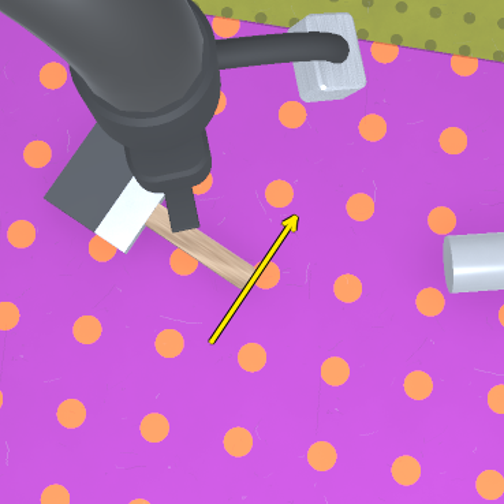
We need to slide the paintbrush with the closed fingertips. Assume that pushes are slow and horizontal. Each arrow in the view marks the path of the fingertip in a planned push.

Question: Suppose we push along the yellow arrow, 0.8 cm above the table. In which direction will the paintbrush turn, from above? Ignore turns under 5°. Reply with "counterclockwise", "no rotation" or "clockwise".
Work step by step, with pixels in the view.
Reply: The push goes from (211, 341) to (295, 217).
In the view, it goes mostly up.
The center of mass is at (139, 206).
The push's line passes right of the center of mass.
Pushing up, right of the center of mass, turns it counterclockwise.
Answer: counterclockwise
